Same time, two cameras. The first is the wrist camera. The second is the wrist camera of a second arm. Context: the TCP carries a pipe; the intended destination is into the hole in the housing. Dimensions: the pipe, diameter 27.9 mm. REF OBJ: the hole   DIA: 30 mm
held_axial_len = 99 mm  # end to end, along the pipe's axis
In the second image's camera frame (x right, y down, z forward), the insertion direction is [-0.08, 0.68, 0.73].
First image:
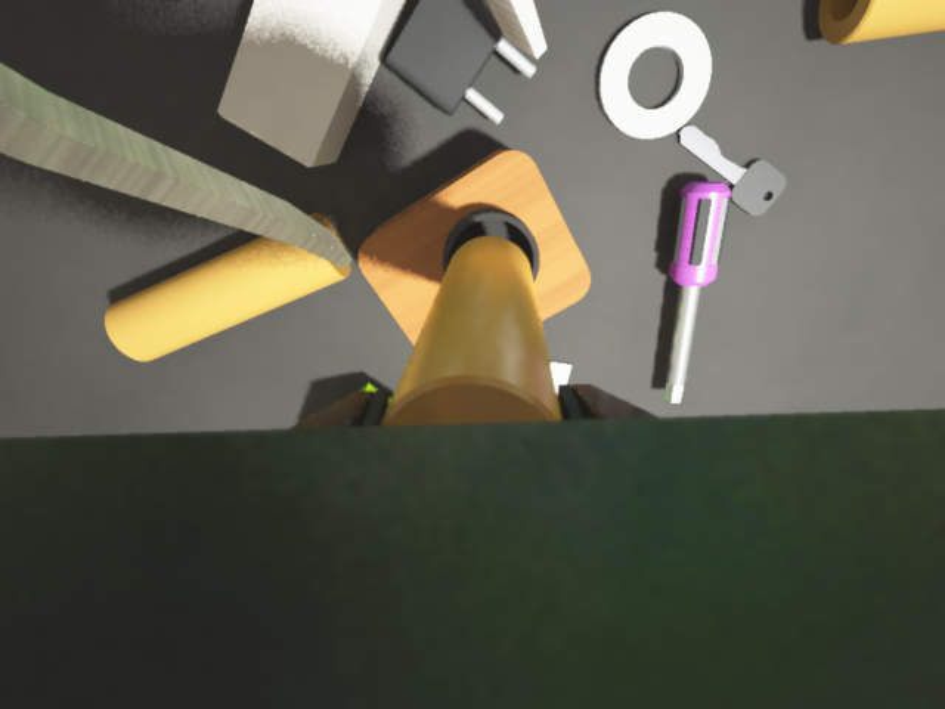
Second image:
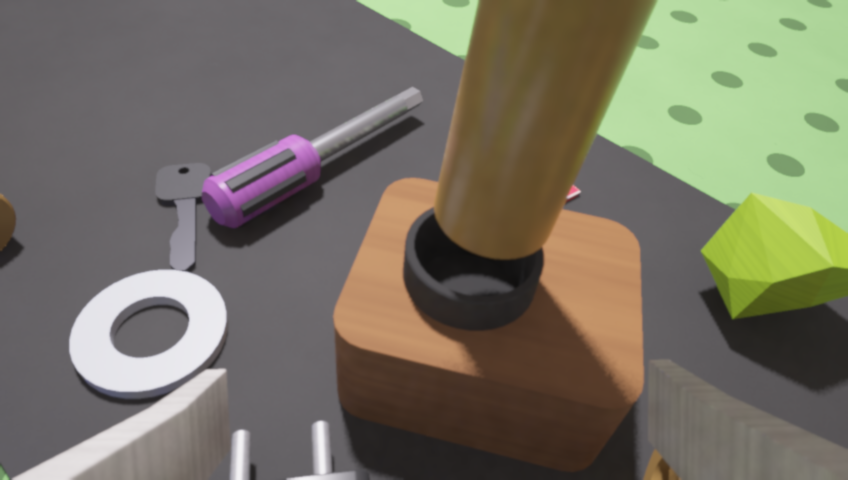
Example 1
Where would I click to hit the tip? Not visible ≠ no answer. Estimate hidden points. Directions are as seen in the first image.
(489, 278)
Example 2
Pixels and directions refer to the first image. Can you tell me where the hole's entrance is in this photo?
(491, 262)
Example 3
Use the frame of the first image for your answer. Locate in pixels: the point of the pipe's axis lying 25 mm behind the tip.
(486, 302)
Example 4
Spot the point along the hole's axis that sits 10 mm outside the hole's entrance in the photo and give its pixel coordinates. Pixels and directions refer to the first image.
(492, 270)
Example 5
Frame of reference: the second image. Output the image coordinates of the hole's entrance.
(475, 247)
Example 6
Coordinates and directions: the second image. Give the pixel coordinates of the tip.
(493, 211)
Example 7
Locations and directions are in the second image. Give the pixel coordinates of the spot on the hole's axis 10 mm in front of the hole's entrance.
(481, 218)
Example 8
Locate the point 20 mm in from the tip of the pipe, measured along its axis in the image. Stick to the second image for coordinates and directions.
(515, 145)
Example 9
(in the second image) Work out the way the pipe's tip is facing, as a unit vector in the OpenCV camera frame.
[-0.14, 0.64, 0.75]
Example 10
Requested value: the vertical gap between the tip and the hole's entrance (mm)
11.4
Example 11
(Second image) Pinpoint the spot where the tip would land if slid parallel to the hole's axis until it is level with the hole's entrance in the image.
(485, 244)
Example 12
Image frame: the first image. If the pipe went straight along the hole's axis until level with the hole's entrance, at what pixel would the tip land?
(487, 270)
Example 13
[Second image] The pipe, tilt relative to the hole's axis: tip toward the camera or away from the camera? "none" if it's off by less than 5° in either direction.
none
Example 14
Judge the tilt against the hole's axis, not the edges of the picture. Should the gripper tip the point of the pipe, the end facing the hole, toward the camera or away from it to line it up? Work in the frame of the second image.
Toward the camera
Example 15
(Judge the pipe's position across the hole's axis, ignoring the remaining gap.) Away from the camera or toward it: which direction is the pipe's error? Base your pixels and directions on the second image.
Away from the camera.
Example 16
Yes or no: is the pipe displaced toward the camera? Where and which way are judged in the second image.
No
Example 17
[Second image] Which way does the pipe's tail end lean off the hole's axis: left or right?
Right
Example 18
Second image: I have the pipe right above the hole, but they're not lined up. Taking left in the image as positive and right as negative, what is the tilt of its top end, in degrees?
-4°
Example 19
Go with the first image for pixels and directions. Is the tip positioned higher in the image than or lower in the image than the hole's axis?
Lower
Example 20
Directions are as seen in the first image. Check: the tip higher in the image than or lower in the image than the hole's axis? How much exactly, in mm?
2.5 mm lower
